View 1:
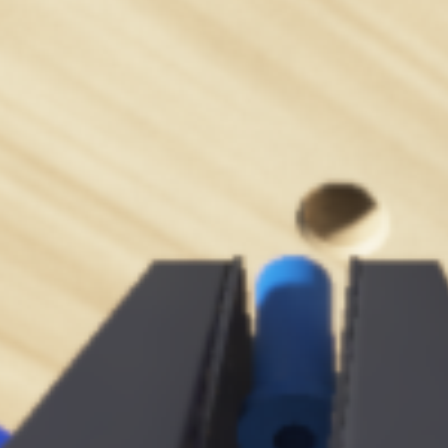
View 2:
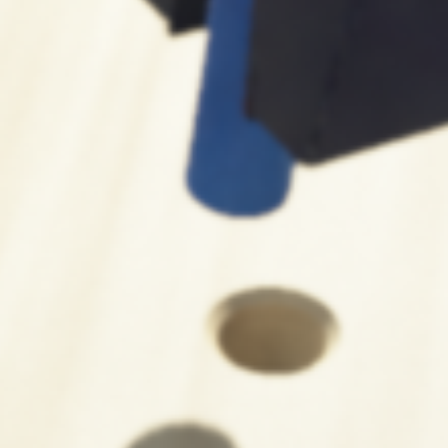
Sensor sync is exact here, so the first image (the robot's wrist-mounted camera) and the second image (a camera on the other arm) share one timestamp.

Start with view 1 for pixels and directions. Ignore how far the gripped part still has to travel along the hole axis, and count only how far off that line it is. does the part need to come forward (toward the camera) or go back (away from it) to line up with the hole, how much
forward, 2 mm
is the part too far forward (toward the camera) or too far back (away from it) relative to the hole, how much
too far back, 2 mm
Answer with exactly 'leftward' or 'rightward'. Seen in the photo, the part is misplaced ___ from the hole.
leftward
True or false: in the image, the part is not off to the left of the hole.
False
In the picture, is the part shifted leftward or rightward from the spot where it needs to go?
It's shifted leftward.
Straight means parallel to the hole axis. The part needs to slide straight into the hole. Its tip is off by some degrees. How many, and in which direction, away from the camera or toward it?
3 degrees, away from the camera.
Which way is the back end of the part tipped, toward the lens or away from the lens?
Toward the lens
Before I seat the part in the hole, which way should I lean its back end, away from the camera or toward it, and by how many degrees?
Away from the camera, by 3 degrees.
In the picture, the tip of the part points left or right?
left
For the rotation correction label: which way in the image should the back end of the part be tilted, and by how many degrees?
Left, 5°
